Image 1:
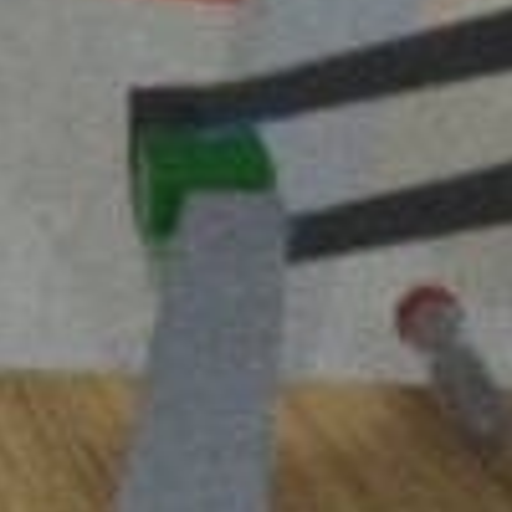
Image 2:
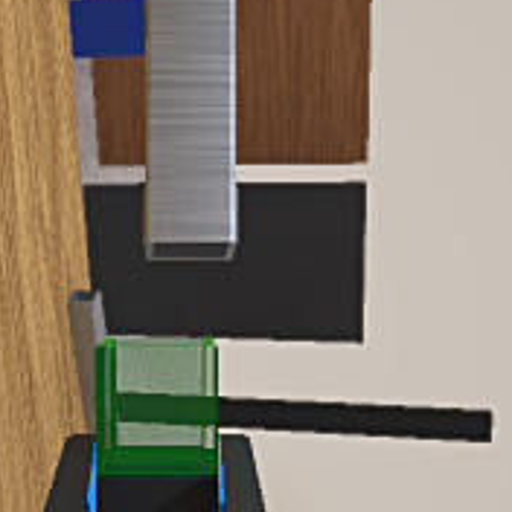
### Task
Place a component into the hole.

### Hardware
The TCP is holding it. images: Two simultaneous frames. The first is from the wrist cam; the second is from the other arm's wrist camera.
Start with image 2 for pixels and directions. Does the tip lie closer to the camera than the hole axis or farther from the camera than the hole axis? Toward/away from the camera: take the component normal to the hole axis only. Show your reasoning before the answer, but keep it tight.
Image 2: tip at [189, 251], hole at [158, 340]
Image 1: tip at [235, 240], hole at [212, 233]
Let g be the gap along the axis, d the offset away from image 2's camera, and s the offset to the right in image 2
s ≈ 5.4 mm
In image 2 it looks 15.3 mm out along the axis: 1.0 g + 0.08 d = 15.3
In image 1 it looks 2.9 mm across the axis (right is positive): -0.96 d + 0.27 s = 2.9
Solving: g = 15.4 mm, d = -1.5 mm
Answer: Closer
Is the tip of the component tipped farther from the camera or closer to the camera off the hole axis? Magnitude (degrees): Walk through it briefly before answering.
If it were straight, the component would be seen about 91° from end-on
It's seen about 102° from end-on
Its back end leans 102 - 91 = 11° farther from the camera, so its tip points closer to the camera
Answer: Closer, 11 deg
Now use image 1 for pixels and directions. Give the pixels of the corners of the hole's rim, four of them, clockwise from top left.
[162, 189], [262, 184], [260, 276], [163, 281]
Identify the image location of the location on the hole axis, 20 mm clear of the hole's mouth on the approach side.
[229, 287]
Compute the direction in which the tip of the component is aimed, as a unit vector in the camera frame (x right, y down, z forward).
[0.10, -0.51, 0.85]
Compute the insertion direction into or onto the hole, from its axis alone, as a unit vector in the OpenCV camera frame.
[-0.10, -0.51, 0.85]
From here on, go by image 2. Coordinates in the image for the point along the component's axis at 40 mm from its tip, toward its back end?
[190, 28]
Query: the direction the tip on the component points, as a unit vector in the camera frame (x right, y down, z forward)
[0.00, 0.99, -0.13]
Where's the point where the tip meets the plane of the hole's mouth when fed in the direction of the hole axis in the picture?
[189, 341]
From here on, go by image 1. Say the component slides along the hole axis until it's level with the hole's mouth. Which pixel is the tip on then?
[221, 201]
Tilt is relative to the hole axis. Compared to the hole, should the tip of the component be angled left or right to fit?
Left.
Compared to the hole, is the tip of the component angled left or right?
Right.
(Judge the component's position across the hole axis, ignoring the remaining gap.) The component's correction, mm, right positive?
-3.0 mm
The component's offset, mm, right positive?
3.0 mm
